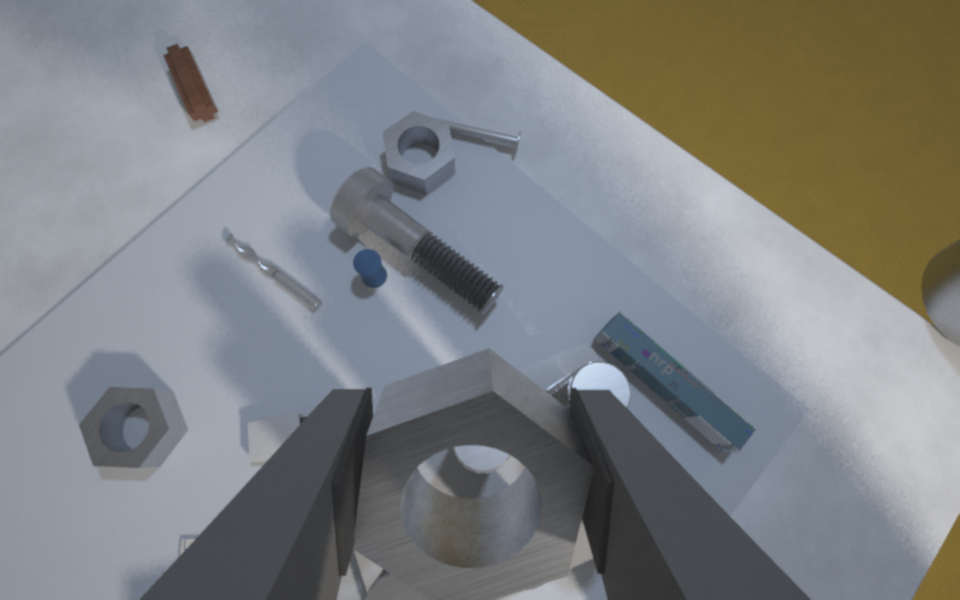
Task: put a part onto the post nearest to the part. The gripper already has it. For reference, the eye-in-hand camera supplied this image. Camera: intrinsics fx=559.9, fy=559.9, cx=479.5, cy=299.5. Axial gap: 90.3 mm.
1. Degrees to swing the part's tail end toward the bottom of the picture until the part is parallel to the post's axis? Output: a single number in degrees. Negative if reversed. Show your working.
Leading end at [471, 447]
20 mm back along its center line: [471, 507]
If it were straight, that would be at [472, 448]
The difference has a component of 60.2 px toward the bottom of the picture
At about 6.09 px/mm, that's 60.2 / 6.09 = 9.9 mm
Its tail end leans asin(9.9 / 20) = 30° that way, so its leading end points toward the top of the picture
=> -30

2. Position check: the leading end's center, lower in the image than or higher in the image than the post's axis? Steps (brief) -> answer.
Leading end at [471, 447], post at [483, 439]
Gap along the axis ≈ 90.3 mm
Pushed straight on, it lands at [468, 446]
Its miss has a component of 7.0 px toward the bottom of the picture
Scale that way ≈ 2.84 px/mm
Offset = 7.0 / 2.84 = 2.5 mm
=> Lower
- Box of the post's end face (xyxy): [453, 409, 512, 470]
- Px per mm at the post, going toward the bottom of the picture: 2.8
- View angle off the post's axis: 2°
